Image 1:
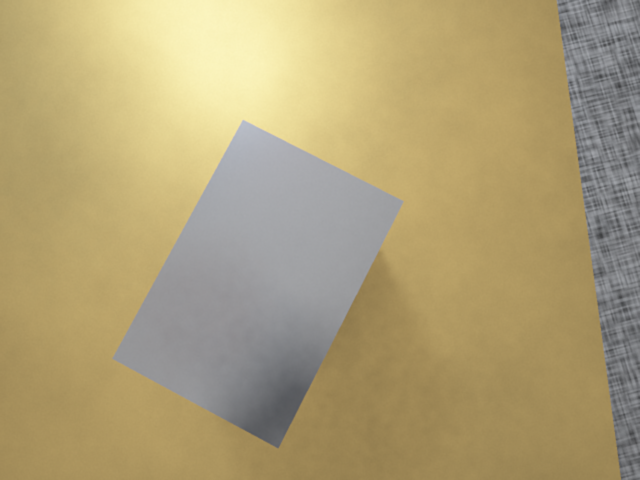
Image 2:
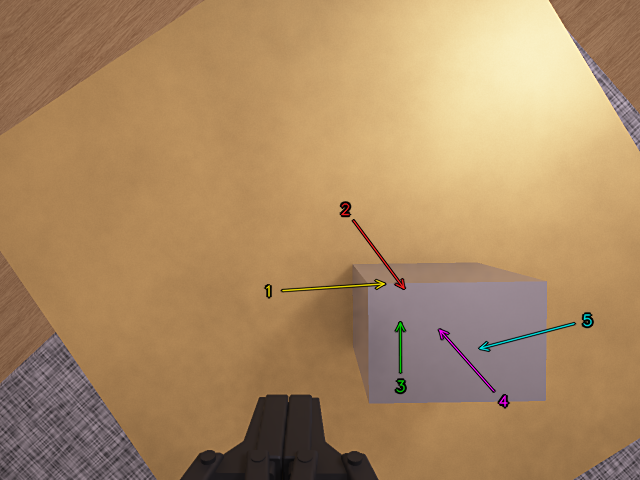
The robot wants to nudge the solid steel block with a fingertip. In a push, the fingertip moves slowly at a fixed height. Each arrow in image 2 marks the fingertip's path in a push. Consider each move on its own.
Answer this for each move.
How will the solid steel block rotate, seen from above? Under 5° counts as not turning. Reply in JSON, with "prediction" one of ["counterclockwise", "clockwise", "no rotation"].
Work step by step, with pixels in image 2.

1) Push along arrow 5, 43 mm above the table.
Center of mass: (432, 320)
Path: (574, 323) to (480, 348)
Looking along the push, its line passes 25 mm left of the center of mass.
Pushing on the left turns it clockwise.
Answer: {"prediction": "clockwise"}

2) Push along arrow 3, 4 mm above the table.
Center of mass: (432, 320)
Path: (400, 372) to (400, 322)
Looking along the push, its line passes 11 mm left of the center of mass.
Pushing on the left turns it clockwise.
Answer: {"prediction": "clockwise"}
